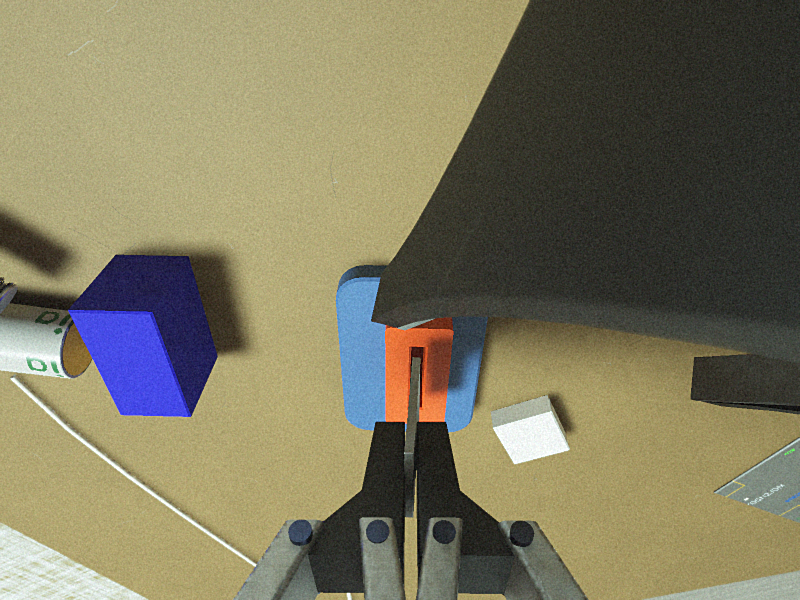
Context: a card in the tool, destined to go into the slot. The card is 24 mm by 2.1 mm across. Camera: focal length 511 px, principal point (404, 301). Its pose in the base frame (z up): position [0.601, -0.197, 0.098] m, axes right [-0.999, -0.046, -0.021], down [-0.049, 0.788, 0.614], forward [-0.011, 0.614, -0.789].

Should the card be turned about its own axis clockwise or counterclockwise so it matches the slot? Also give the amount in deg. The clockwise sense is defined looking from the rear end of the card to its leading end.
clockwise, 2°
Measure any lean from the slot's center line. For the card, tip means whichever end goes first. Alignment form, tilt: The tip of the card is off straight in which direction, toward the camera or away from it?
The tip is off straight by 3° away from the camera.
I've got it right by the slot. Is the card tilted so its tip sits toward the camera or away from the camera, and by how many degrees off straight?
Tip away from the camera, 3°
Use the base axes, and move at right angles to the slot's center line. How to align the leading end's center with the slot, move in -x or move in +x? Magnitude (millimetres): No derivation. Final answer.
-x, 0.5 mm
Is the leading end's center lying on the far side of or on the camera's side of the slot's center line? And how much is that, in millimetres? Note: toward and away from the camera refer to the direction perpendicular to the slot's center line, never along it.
camera's side, 4.5 mm
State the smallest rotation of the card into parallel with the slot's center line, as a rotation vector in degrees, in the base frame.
[-3, -3, 0]
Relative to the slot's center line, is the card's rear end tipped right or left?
left
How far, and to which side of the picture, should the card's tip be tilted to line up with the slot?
3° to the left
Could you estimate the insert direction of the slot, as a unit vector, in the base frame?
[0.00, 0.00, -1.00]
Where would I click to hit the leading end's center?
(416, 389)
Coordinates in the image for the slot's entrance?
(416, 380)
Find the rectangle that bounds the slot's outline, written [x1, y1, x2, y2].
[409, 348, 425, 408]
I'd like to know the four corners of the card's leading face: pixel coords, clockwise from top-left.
(412, 356), (420, 357), (419, 419), (412, 418)
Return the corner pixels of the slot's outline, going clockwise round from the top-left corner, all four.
(411, 348), (425, 348), (422, 408), (409, 408)
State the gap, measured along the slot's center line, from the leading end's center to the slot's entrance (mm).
7.9 mm
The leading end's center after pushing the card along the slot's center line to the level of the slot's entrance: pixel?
(416, 369)
